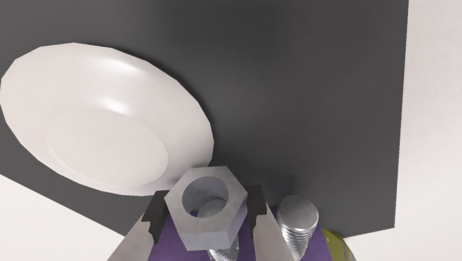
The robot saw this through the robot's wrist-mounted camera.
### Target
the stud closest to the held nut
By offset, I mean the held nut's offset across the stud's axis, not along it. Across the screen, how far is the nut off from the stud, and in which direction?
3.1 mm to the left
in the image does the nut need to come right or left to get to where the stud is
right
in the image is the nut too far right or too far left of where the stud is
too far left
